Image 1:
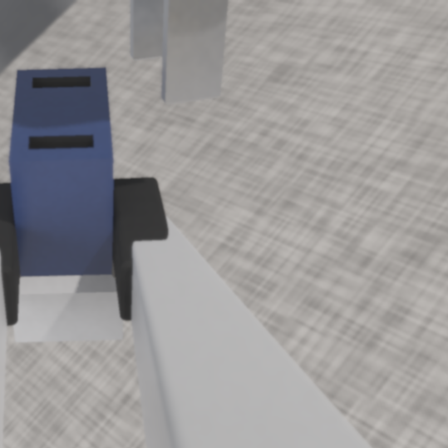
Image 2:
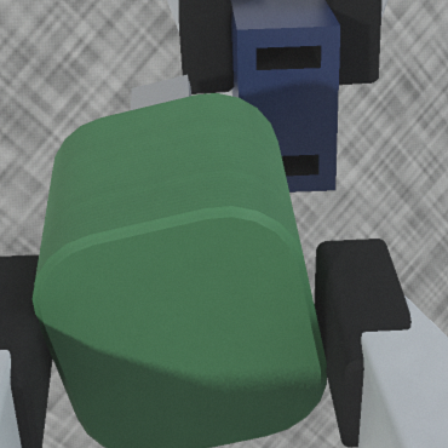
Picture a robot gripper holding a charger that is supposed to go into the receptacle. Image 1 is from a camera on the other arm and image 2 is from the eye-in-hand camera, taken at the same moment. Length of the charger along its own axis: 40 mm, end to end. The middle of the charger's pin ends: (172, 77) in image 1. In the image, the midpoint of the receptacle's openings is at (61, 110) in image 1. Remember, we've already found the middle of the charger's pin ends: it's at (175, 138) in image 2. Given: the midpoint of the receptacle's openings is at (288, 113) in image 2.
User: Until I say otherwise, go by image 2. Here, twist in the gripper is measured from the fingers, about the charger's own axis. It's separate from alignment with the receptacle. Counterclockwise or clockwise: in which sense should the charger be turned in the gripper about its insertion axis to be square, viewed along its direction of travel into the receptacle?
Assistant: Clockwise
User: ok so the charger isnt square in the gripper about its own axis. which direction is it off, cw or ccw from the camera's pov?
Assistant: ccw
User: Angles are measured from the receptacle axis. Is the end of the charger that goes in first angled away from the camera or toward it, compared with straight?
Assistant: toward
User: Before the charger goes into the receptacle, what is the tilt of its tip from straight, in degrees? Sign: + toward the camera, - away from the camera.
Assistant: +7°
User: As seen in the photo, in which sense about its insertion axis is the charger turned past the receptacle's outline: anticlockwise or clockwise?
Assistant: anticlockwise
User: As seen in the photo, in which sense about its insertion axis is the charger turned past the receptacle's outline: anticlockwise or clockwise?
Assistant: anticlockwise
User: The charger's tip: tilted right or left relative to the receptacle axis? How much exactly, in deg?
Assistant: 0 degrees
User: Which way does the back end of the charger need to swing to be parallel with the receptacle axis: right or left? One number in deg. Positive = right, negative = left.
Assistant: 0
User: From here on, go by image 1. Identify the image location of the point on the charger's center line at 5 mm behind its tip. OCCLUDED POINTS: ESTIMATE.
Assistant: (174, 35)
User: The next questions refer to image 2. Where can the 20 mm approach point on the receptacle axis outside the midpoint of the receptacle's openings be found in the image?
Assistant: (306, 173)
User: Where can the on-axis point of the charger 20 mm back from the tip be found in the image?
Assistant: (179, 227)
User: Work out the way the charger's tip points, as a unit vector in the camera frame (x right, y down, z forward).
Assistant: [-0.05, -0.59, 0.80]
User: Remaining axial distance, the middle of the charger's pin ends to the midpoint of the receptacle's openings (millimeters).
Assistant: 3.2 mm
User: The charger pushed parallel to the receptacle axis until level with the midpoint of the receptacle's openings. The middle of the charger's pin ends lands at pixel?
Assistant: (175, 129)
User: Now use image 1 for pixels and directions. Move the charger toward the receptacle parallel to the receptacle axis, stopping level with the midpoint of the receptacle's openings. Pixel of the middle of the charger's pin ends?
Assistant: (170, 101)
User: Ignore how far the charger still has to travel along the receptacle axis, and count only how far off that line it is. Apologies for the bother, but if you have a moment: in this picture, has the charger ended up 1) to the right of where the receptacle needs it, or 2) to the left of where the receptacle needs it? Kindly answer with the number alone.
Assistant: 1
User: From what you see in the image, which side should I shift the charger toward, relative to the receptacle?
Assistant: The left
